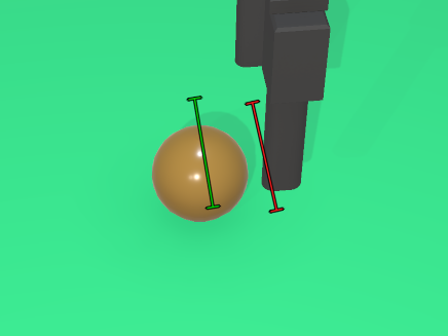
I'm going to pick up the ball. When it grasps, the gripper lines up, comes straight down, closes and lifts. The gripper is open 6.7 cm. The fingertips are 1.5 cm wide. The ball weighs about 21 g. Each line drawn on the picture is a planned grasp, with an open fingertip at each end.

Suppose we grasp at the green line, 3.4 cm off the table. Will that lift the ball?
No.
